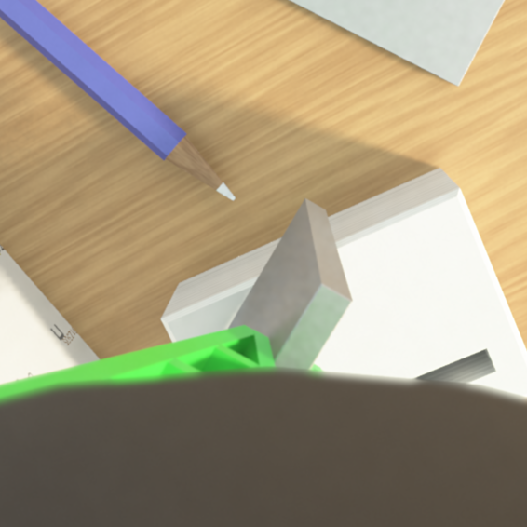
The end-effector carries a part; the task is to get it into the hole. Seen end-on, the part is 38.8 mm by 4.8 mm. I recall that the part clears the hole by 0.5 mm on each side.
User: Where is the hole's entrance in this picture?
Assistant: (404, 395)
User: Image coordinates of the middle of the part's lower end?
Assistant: (267, 284)
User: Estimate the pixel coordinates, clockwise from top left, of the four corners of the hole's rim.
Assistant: (313, 418), (486, 348), (496, 371), (324, 441)
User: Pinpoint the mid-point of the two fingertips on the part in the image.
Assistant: (266, 372)
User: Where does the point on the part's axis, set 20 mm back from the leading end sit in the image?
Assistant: (266, 310)
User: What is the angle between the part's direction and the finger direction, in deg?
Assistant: 1
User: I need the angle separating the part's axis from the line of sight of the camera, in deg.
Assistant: 14
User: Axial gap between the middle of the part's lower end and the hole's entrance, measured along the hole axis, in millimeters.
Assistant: 1.8 mm
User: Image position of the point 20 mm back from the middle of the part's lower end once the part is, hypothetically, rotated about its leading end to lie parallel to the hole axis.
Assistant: (262, 312)
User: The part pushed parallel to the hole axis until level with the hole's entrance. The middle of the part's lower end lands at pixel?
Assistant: (267, 282)
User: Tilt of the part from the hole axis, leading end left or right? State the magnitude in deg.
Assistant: 2° left
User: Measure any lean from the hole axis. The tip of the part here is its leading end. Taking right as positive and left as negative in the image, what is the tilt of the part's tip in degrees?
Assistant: -2°
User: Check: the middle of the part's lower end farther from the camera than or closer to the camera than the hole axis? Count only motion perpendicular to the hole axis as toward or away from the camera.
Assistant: closer
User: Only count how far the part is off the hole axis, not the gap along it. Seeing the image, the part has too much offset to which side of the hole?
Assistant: The left
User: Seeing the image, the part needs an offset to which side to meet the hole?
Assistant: The right
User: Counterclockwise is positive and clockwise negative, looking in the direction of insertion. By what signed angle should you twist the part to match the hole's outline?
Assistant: -35°
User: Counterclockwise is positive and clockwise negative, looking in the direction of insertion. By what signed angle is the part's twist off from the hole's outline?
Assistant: +35°
